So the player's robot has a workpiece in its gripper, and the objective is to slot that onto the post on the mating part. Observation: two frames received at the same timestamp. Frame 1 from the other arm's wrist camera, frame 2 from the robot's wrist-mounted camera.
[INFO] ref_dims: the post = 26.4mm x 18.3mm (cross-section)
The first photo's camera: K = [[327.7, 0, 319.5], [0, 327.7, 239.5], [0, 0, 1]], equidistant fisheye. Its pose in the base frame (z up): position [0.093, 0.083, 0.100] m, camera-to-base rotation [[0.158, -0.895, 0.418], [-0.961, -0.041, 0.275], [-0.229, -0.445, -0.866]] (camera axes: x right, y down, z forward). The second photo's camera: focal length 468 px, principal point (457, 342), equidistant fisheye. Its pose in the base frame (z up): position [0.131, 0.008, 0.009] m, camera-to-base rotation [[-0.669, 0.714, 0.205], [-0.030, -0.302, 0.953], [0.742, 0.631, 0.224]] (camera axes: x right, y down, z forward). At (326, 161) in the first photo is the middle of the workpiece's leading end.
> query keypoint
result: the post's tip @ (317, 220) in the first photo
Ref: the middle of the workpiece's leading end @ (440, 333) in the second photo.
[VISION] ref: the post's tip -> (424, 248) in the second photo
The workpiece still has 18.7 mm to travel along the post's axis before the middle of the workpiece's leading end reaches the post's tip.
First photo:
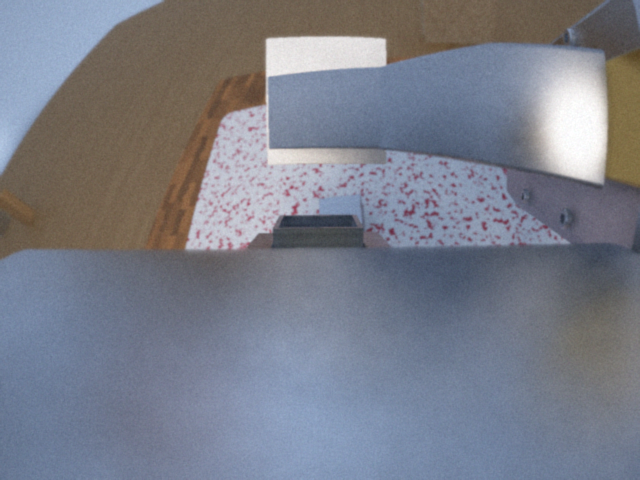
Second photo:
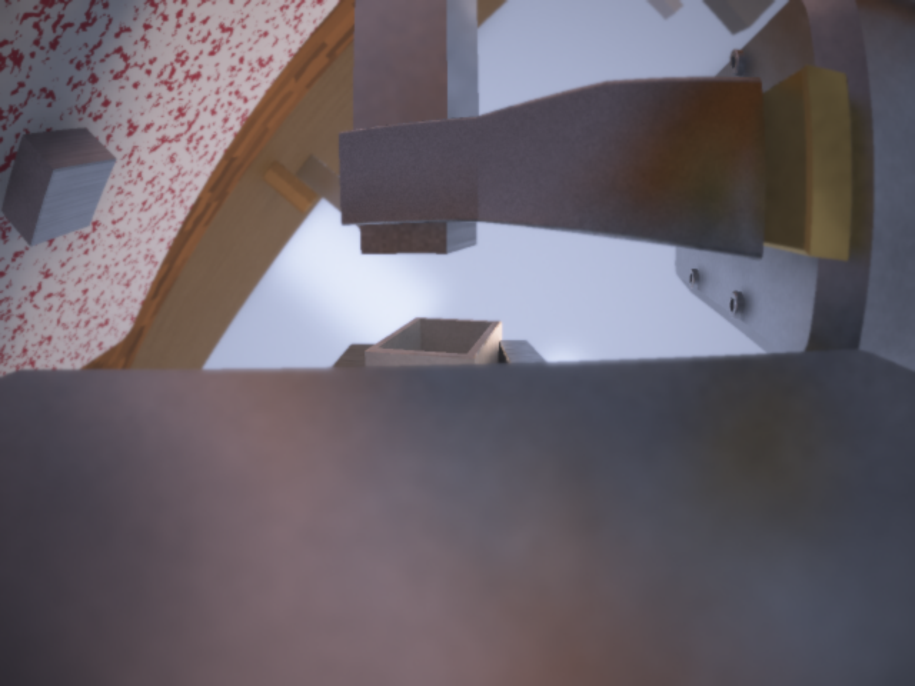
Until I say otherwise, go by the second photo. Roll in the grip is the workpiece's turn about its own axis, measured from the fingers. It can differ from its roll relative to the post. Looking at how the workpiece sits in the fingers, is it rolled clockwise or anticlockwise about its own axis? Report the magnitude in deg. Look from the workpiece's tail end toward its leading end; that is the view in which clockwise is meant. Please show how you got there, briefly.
Across its leading end, its midline runs from (393, 331) to (490, 336)
Square in the fingers, that would run from (389, 335) to (490, 332)
So it's rolled about 17° anticlockwise
Answer: Anticlockwise, 17°

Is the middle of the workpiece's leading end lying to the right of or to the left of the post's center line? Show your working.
Leading end at (440, 333), post at (424, 248)
Gap along the axis ≈ 18.7 mm
Pushed straight on, it lands at (438, 249)
Its miss has a component of 14.4 px to the right
Scale that way ≈ 4.57 px/mm
Offset = 14.4 / 4.57 = 3.2 mm
Answer: Right

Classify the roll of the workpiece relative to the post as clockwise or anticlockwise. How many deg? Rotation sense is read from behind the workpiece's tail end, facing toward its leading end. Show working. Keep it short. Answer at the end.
Across its leading end, its midline runs from (393, 331) to (490, 336)
Matched to the post, that would run from (393, 331) to (490, 336)
So it's rolled about 0°
Answer: 0°

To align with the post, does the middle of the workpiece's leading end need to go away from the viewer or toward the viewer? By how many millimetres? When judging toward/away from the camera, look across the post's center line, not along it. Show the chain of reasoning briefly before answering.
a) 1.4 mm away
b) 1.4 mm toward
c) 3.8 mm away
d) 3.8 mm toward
The second photo: leading end at (440, 333), post at (424, 248)
The first photo: leading end at (326, 161), post at (317, 220)
Let g be the gap along the axis, d the offset away from the second photo's camera, and s the offset to the right in the second photo
s ≈ 3.2 mm
In the second photo it looks 19.0 mm out along the axis: 1.0 g - 0.07 d = 19.0
In the first photo it looks 2.6 mm across the axis (right is positive): -0.95 d - 0.31 s = 2.6
Solving: g = 18.7 mm, d = -3.8 mm
Answer: c

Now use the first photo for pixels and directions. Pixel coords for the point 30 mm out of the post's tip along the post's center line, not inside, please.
(316, 124)

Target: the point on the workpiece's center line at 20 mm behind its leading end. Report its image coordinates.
(325, 93)

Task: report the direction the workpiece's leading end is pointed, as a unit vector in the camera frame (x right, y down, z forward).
[0.01, 0.96, 0.29]

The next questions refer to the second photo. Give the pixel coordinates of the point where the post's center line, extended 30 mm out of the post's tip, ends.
(427, 376)

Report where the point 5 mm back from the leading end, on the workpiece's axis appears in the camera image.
(440, 355)

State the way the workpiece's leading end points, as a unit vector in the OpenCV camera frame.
[-0.01, -0.96, -0.27]

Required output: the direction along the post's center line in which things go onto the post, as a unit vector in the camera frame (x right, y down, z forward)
[-0.01, -0.96, -0.27]

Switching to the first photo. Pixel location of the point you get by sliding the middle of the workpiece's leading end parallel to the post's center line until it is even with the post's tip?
(326, 223)

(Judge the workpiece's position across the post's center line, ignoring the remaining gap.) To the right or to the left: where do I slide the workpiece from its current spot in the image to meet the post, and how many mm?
To the left, 2.7 mm
